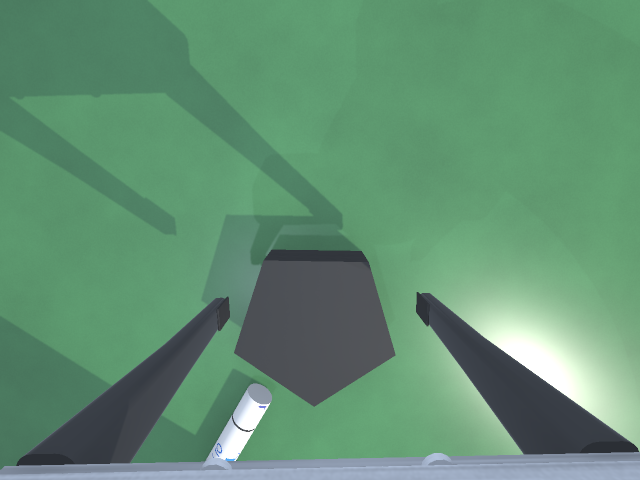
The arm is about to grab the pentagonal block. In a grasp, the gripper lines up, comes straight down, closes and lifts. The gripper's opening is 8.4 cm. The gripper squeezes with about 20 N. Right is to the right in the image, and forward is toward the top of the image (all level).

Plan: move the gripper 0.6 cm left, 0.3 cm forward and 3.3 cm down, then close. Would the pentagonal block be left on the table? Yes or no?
No
